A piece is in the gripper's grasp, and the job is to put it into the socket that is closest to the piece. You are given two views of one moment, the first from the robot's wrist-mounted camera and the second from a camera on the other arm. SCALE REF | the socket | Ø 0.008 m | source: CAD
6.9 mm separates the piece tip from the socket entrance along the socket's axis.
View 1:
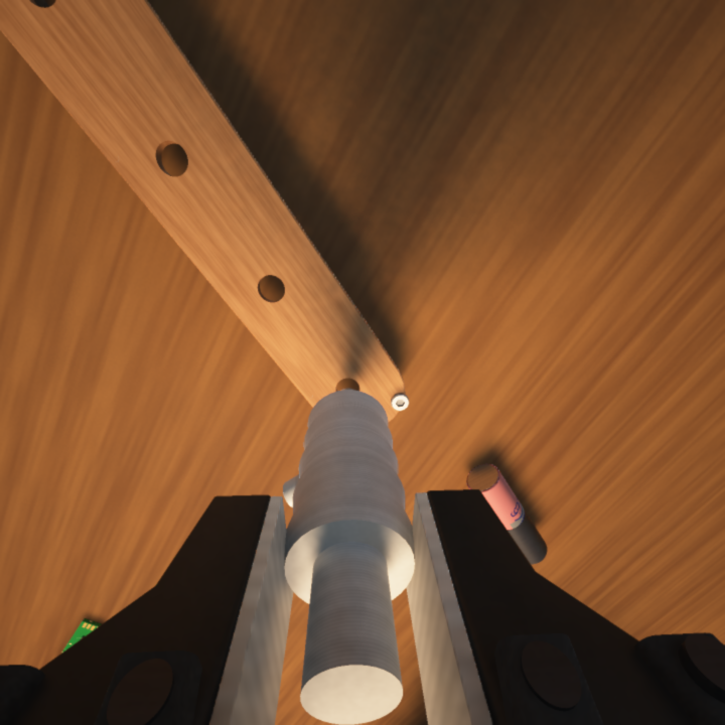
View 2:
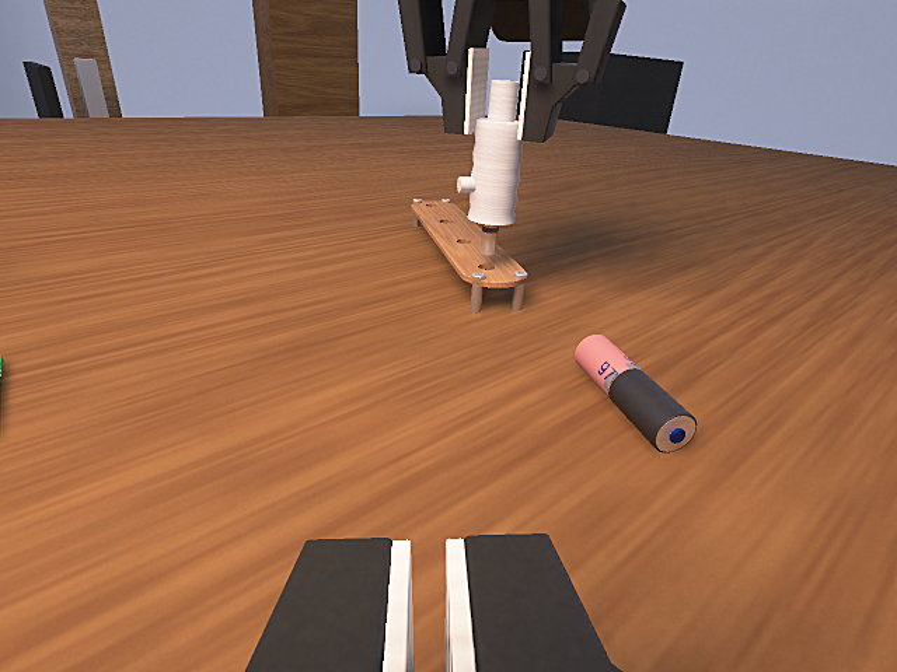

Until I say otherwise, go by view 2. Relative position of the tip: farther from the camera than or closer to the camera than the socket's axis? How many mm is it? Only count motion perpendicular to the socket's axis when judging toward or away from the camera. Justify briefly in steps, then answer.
View 2: tip at (487, 252), socket at (486, 267)
View 1: tip at (347, 398), socket at (347, 389)
Let g be the gap along the axis, d the offset away from view 2's camera, and s the offset to the right in view 2
s ≈ 0.0 mm
In view 2 it looks 6.5 mm out along the axis: 0.94 g + 0.34 d = 6.5
In view 1 it looks 2.9 mm out along the axis: 0.43 g - 0.87 d - 0.22 s = 2.9
Solving: g = 6.9 mm, d = 0.1 mm
Answer: Farther, 0.1 mm
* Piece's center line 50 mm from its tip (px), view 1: (349, 533)
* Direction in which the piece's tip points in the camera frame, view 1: [-0.05, -0.36, 0.93]
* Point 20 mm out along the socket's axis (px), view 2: (490, 225)
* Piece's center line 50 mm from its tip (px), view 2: (499, 138)
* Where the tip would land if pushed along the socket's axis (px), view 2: (486, 267)
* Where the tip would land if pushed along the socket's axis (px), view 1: (347, 389)
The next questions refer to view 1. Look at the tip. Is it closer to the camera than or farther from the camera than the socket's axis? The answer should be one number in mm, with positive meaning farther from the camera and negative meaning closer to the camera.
0.0
